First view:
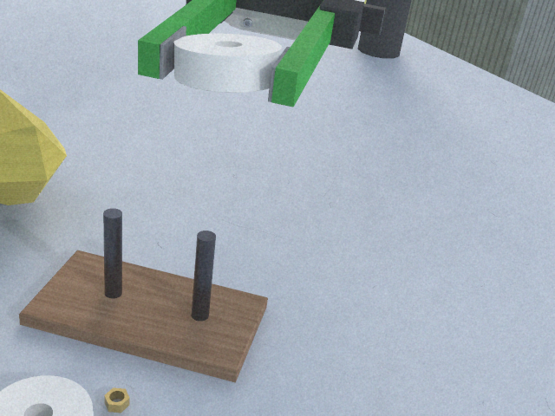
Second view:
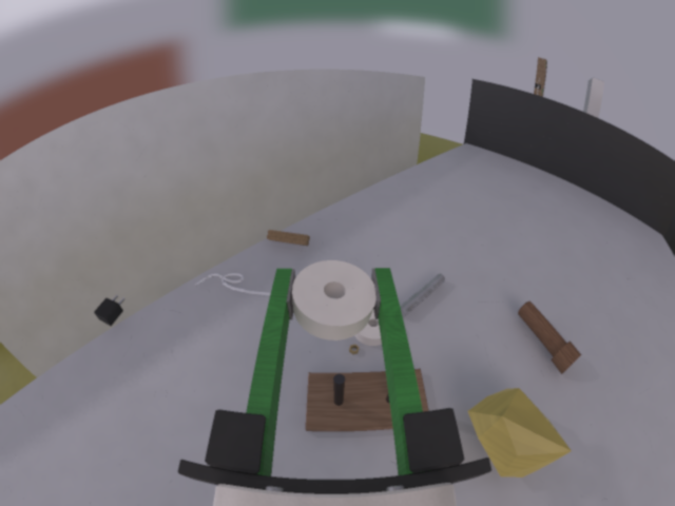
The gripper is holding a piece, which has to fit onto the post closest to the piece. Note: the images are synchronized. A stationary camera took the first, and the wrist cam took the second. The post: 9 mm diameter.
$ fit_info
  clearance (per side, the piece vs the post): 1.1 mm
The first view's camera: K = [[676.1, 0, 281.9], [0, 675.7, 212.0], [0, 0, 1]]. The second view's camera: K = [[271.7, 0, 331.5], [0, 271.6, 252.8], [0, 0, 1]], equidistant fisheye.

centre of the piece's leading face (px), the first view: (227, 78)
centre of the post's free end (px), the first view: (206, 235)
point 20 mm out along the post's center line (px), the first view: (209, 199)
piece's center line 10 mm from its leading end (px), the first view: (228, 53)
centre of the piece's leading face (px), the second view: (332, 306)
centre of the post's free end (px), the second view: (339, 378)
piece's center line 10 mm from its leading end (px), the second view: (334, 294)
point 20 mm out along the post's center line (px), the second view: (339, 366)
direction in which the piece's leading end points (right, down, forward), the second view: [-0.08, 0.73, 0.68]
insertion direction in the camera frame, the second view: [0.01, 0.79, 0.61]
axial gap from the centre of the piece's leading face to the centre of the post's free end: 8.09 cm
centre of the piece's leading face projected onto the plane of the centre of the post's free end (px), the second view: (333, 374)
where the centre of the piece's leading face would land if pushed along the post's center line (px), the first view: (213, 242)

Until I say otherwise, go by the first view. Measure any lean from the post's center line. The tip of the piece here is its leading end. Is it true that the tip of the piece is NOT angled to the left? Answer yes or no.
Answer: yes

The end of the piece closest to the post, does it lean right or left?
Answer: It leans right.

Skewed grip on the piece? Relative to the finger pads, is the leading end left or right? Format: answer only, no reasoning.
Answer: right

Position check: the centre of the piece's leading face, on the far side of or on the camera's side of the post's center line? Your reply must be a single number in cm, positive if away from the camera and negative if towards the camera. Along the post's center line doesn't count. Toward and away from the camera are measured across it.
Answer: -0.53

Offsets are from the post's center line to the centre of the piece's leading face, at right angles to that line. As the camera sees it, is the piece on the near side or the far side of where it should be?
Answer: the near side

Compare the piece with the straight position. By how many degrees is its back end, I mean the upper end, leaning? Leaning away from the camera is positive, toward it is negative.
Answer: +6°

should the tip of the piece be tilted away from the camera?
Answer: yes

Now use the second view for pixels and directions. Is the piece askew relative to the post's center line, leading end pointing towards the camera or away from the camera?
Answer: away

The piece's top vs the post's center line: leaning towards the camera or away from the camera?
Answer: towards
